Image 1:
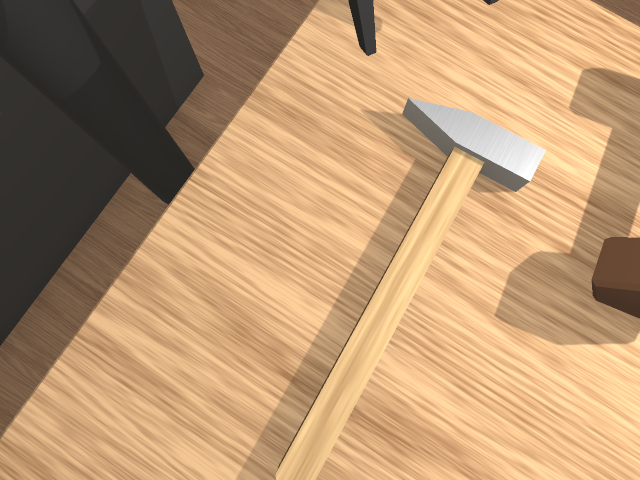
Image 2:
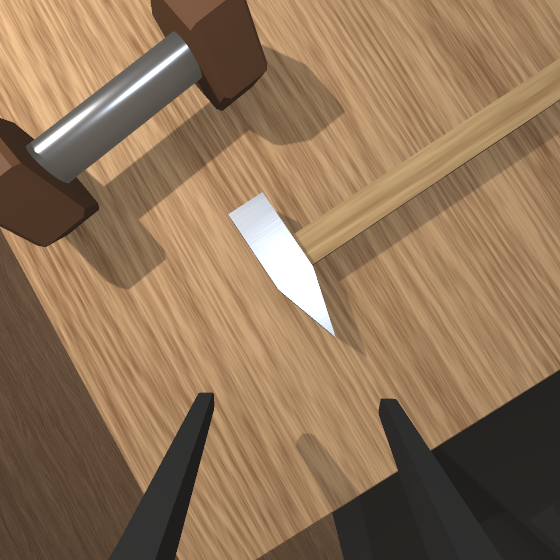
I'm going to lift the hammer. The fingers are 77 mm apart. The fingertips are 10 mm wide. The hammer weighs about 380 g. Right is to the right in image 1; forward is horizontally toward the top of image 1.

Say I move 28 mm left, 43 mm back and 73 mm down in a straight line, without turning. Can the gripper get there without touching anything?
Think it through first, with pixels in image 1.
Path of the gripper's tip: (429, 25) to (373, 138)
Height above the table: 51 mm to -22 mm
After 61 mm, a finger hits the table at (329, 128).
Answer: No
